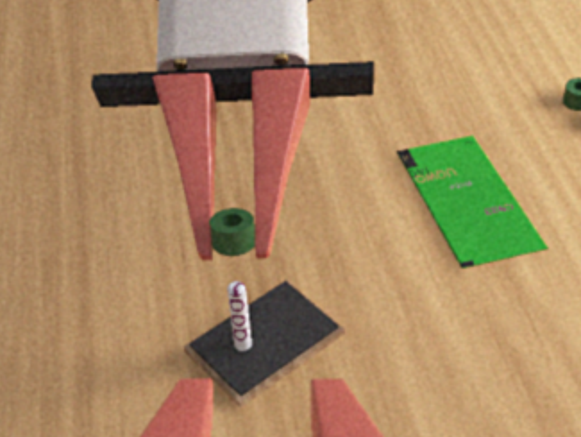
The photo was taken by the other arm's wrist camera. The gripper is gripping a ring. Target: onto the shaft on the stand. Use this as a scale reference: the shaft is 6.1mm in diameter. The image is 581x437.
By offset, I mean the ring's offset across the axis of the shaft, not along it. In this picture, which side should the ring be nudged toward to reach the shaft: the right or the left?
It should be nudged toward the left.
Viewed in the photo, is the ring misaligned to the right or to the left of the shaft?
Right
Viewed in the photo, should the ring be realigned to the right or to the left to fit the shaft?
Left
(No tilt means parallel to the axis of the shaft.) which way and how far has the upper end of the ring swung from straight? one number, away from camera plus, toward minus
+9°
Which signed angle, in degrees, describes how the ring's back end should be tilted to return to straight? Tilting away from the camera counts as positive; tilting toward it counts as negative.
-9°
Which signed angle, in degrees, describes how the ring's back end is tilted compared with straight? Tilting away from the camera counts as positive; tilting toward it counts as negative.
+9°
